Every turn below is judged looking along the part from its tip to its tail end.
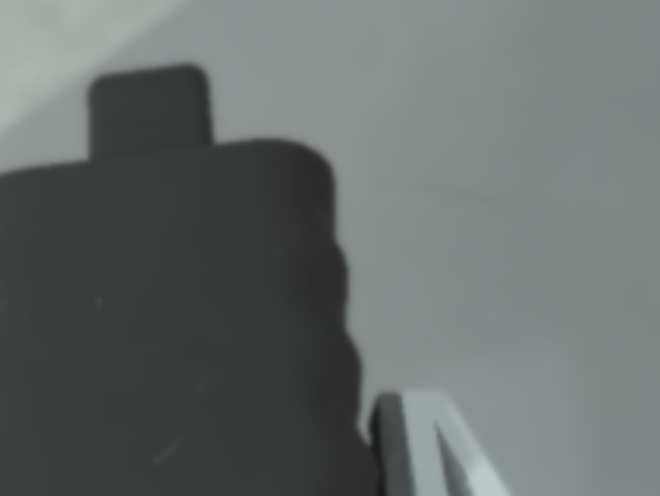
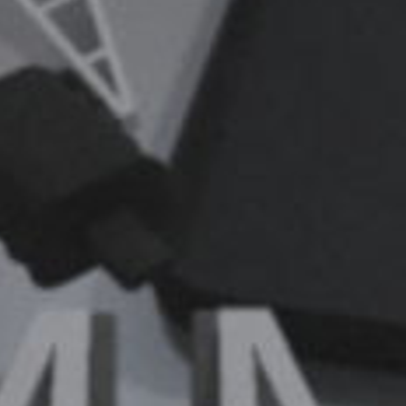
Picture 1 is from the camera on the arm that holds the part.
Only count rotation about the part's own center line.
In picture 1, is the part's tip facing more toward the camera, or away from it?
Away
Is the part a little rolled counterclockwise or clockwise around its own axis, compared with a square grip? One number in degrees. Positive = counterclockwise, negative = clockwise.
-7
